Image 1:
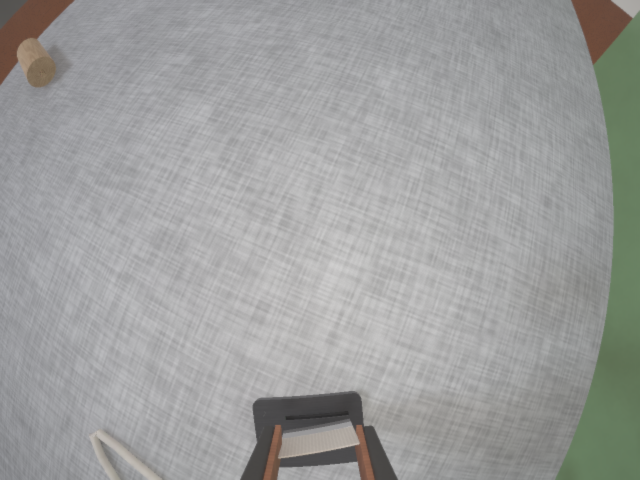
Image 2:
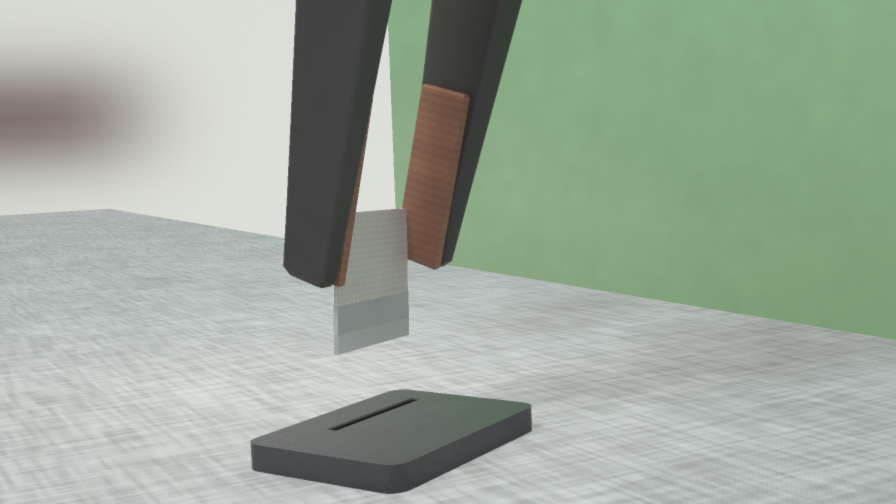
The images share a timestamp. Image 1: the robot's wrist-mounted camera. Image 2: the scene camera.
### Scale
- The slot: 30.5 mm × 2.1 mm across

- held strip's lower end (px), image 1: [316, 426]
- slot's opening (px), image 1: [316, 416]
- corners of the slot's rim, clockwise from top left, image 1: [285, 416], [348, 411], [348, 415], [285, 420]
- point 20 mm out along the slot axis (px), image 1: [316, 429]
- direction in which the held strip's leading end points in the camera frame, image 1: [-0.04, 0.25, 0.97]
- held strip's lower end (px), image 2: [373, 344]
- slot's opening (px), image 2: [375, 413]
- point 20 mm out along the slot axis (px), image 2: [371, 322]
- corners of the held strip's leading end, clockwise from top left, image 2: [334, 354], [404, 334], [408, 334], [339, 354]
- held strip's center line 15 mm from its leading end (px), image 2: [372, 274]
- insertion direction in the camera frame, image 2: [0.04, 0.99, 0.11]
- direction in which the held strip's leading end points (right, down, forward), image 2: [0.01, 1.00, 0.09]
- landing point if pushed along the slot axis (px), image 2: [376, 413]
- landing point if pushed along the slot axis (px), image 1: [316, 416]
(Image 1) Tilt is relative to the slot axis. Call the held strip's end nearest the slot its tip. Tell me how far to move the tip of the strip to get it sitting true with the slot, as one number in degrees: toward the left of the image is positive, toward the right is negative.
-2.0°
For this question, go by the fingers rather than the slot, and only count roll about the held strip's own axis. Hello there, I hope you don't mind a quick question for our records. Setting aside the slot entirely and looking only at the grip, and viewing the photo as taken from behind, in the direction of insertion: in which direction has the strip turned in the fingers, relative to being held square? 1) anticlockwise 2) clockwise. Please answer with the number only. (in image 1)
1
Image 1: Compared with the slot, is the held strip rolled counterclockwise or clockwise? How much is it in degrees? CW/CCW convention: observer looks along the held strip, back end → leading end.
counterclockwise, 5.7°
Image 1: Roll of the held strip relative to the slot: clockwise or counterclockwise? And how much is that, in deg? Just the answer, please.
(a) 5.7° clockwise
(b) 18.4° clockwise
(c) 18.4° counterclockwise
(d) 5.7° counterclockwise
d
